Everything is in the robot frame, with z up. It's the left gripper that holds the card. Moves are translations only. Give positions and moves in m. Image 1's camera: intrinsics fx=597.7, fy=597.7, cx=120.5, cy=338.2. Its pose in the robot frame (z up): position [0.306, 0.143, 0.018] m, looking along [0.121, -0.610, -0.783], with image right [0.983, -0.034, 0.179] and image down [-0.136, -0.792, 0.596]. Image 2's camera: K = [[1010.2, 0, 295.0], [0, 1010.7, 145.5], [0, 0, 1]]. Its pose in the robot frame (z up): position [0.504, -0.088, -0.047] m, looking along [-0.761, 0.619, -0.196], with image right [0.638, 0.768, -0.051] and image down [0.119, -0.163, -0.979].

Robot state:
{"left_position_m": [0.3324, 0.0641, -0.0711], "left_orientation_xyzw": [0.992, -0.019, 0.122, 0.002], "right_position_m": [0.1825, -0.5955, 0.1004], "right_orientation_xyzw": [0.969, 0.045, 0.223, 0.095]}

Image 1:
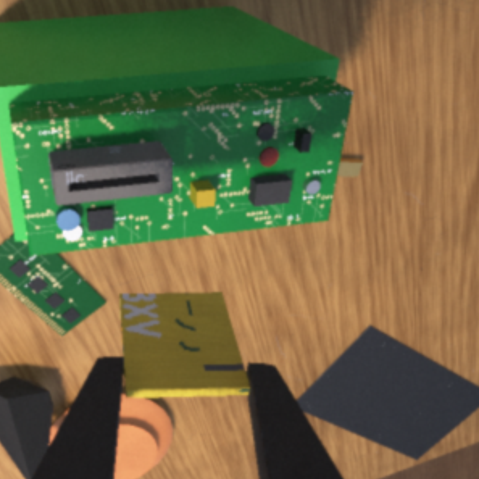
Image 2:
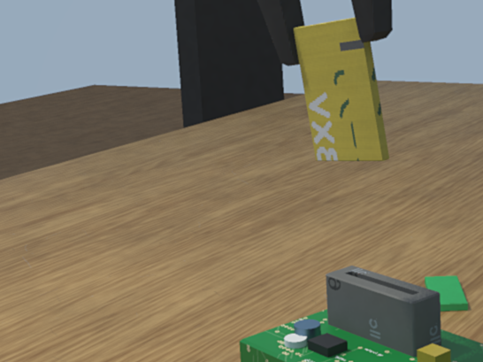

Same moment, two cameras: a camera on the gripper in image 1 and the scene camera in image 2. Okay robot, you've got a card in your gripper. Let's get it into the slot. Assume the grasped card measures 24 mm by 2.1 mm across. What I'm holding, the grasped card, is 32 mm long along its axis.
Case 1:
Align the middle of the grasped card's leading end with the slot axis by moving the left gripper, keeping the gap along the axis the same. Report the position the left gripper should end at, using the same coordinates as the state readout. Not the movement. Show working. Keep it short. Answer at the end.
Now at [0.3324, 0.0641, -0.0711]
Move by [-0.0067, 0.0144, 0.0000]
x: 0.3324 - 0.0067 = 0.3257
y: 0.0641 + 0.0144 = 0.0785
z: -0.0711 + 0.0000 = -0.0711
Answer: [0.3257, 0.0785, -0.0711]
